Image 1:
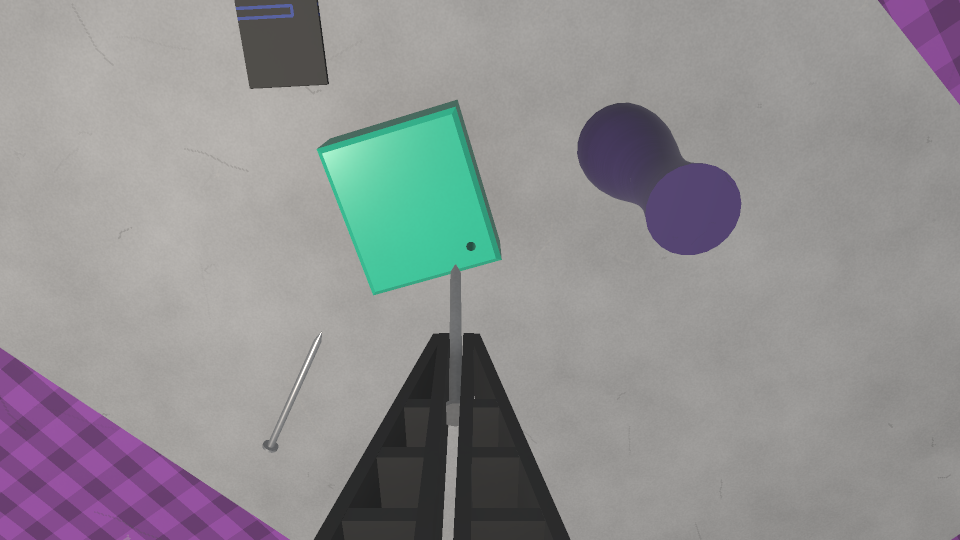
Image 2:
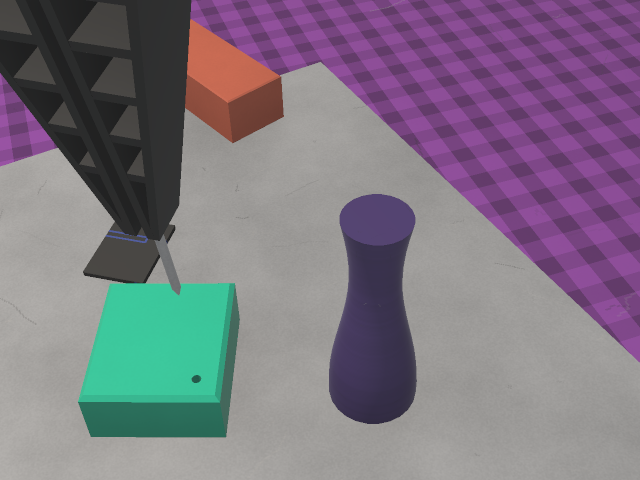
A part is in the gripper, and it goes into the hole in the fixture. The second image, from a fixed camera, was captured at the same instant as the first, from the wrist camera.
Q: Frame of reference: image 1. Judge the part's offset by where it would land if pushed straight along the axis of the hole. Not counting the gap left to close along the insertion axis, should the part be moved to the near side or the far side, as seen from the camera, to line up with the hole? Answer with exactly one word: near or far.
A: far
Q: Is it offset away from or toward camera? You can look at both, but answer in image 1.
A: Toward
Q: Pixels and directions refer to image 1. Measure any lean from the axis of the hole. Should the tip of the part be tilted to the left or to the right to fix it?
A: The tip should be tilted to the right.
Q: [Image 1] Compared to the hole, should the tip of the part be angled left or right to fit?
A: Right.
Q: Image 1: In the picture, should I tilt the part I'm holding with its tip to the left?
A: No
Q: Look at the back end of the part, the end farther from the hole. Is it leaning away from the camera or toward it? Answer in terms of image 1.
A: Away
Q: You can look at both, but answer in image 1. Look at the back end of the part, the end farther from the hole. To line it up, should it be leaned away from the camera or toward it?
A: Toward it
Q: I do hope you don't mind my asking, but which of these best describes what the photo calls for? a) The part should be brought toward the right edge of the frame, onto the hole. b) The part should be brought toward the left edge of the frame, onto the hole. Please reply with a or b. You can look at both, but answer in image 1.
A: a
